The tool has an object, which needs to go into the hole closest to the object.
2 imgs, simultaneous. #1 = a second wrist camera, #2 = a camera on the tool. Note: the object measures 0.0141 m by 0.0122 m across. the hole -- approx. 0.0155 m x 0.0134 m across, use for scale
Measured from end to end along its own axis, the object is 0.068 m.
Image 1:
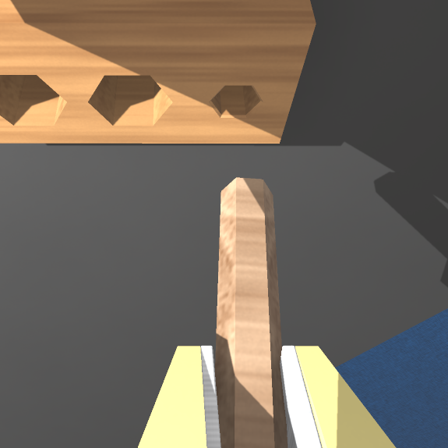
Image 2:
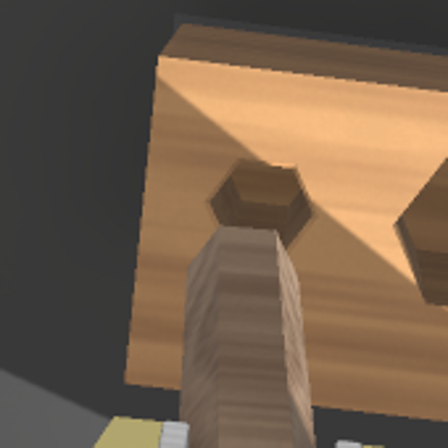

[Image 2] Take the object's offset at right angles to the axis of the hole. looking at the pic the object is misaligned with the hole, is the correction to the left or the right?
to the right
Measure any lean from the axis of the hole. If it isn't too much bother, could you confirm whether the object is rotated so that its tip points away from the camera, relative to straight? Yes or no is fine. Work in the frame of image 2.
No
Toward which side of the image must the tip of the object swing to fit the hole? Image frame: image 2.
Right
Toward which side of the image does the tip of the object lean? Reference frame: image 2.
Left
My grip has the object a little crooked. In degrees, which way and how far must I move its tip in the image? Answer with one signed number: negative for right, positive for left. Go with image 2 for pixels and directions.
-6°
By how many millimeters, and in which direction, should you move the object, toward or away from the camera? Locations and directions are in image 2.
0.6 mm away from the camera
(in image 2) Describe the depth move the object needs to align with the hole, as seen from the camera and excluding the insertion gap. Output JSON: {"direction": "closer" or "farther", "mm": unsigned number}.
{"direction": "farther", "mm": 0.6}
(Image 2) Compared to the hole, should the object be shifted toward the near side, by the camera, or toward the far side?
Toward the far side, 0.6 mm.
